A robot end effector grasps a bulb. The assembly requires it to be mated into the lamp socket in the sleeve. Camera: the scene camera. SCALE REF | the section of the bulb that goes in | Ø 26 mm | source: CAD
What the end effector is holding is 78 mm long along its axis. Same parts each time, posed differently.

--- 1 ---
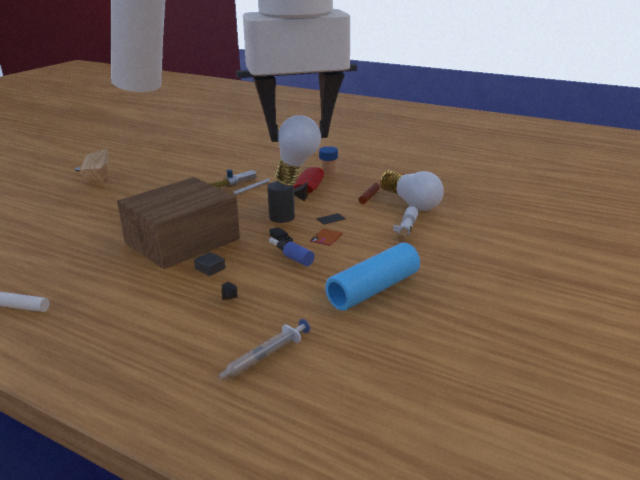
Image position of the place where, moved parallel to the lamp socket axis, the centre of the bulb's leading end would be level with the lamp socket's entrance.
(285, 185)
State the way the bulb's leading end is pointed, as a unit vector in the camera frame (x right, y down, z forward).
[-0.31, 0.78, 0.55]

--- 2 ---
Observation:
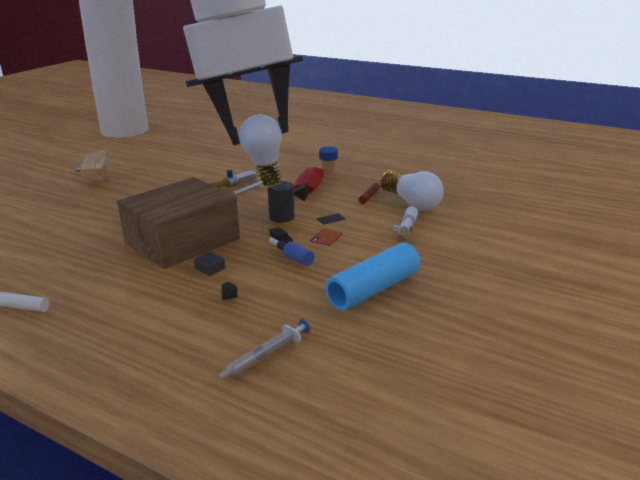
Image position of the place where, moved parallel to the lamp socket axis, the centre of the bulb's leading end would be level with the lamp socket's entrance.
(271, 187)
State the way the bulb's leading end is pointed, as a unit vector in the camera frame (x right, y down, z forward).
[0.20, 0.91, 0.37]
